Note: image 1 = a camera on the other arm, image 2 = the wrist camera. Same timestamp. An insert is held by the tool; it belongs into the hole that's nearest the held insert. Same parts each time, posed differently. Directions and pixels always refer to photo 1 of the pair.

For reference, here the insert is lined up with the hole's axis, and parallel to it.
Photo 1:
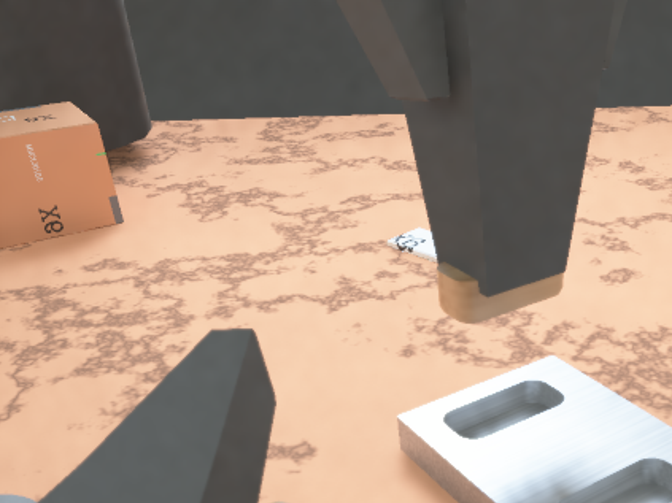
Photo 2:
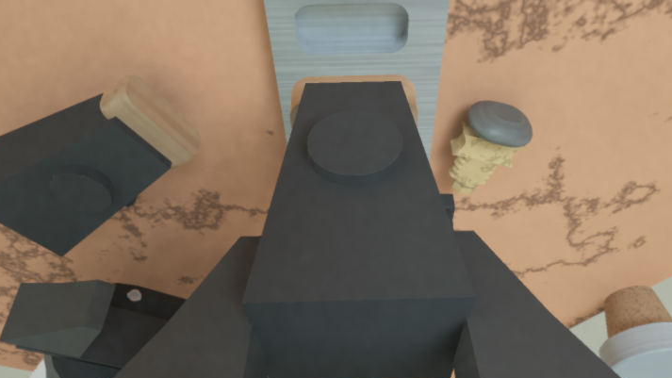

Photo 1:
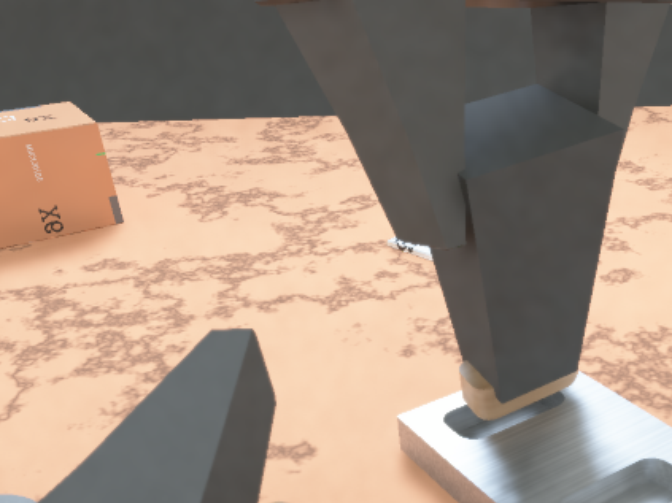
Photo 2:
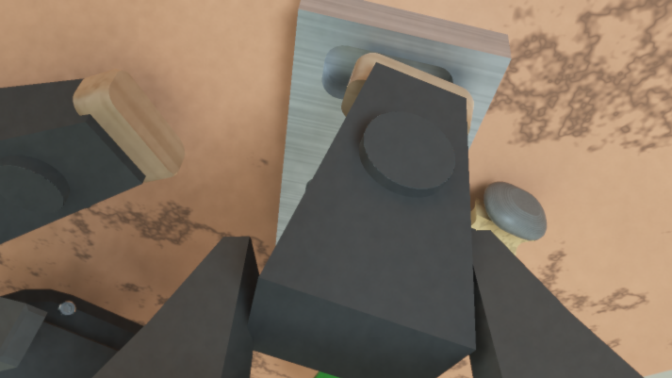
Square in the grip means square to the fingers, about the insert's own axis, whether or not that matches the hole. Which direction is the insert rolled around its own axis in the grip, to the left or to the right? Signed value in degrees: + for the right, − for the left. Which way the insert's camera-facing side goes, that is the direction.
-16

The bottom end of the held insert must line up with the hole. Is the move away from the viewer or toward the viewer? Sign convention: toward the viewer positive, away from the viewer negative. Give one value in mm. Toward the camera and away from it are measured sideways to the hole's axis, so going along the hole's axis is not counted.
4.7

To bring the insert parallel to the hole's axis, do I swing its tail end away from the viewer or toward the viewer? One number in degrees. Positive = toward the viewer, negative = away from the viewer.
-9
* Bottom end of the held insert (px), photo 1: (520, 388)
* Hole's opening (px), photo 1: (504, 408)

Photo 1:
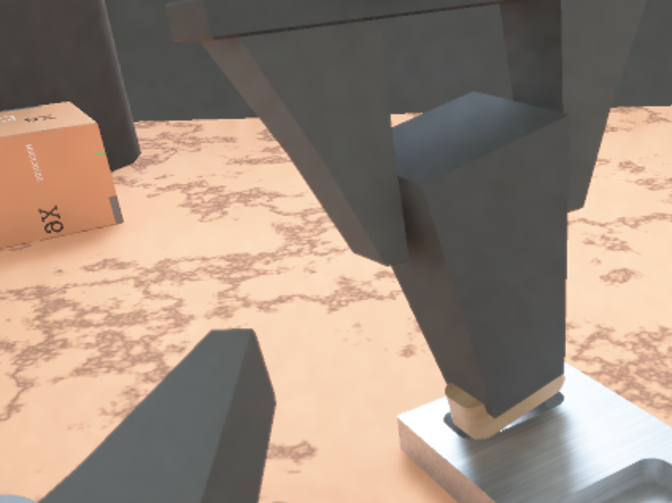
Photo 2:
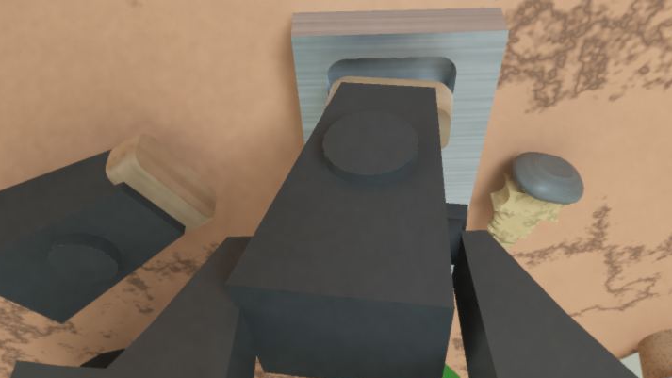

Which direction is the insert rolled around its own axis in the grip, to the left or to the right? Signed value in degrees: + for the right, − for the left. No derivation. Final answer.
2

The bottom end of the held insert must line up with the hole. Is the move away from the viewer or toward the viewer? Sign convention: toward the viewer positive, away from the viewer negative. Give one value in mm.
-2.0

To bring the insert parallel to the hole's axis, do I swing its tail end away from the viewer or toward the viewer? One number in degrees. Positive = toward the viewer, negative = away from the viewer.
-6
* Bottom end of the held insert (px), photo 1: (510, 402)
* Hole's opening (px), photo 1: (504, 408)

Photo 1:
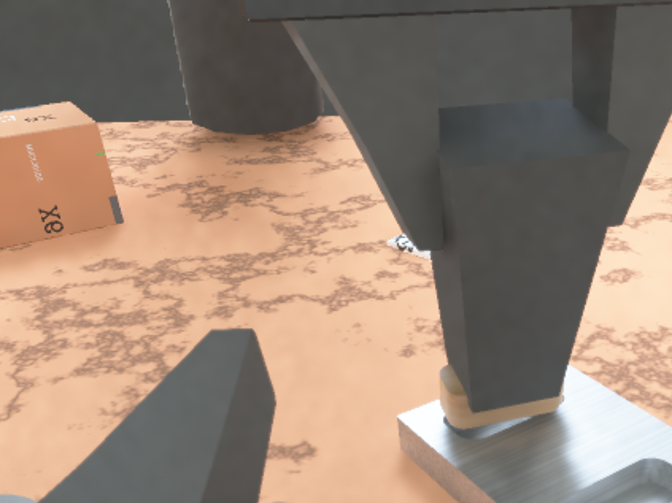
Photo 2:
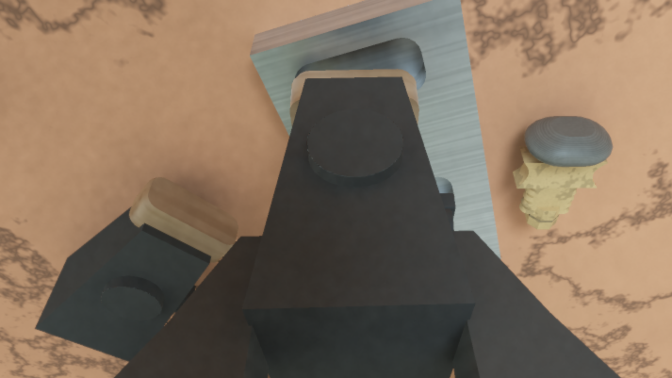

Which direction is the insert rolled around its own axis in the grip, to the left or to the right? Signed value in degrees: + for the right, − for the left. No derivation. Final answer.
0

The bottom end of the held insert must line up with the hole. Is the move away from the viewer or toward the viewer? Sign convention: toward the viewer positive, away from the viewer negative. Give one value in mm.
-2.3

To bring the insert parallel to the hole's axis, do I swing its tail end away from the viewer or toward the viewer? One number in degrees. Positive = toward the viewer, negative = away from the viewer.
-6
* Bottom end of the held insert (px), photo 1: (501, 404)
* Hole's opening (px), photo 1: (504, 408)

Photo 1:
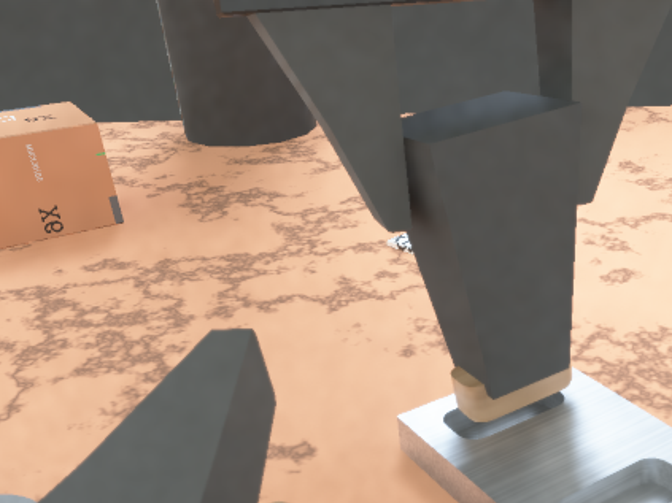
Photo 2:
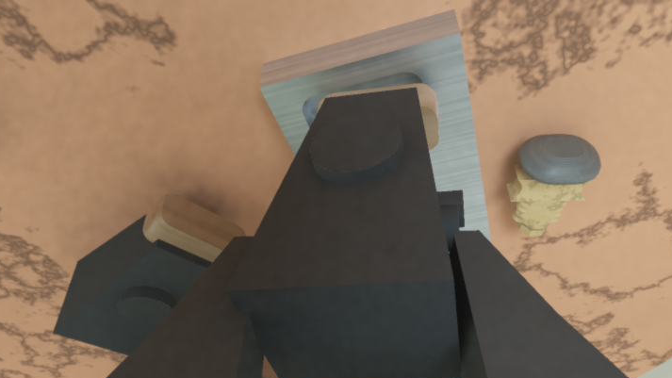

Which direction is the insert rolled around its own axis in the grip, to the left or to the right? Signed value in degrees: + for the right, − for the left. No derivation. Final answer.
10

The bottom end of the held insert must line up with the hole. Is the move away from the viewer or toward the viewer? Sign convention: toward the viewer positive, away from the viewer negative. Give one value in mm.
2.2

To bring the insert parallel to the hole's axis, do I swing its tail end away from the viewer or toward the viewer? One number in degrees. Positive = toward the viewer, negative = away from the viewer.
2
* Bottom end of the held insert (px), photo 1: (516, 395)
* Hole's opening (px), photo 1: (504, 408)

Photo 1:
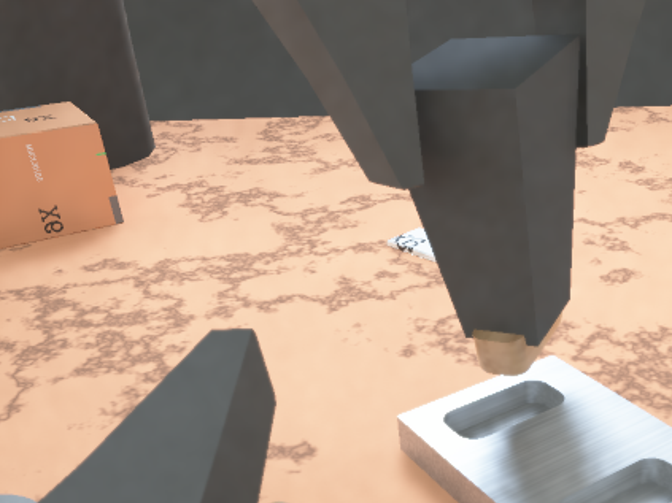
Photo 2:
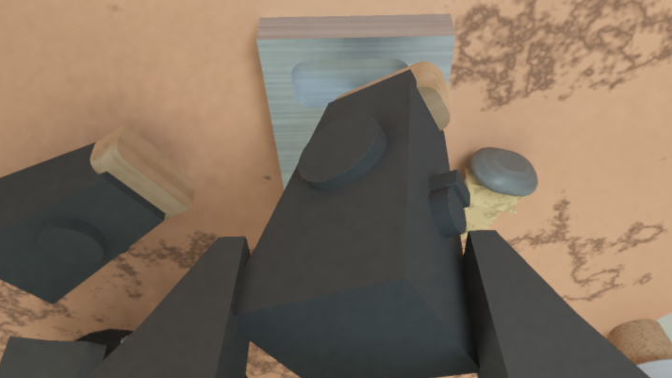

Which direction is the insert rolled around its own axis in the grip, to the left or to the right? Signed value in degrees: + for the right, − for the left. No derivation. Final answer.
29

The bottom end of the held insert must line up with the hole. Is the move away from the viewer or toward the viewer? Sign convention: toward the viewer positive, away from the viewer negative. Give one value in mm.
9.7

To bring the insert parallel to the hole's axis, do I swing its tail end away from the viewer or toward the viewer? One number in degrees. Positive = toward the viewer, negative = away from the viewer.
-5
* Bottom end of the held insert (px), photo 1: (522, 342)
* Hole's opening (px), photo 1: (504, 408)
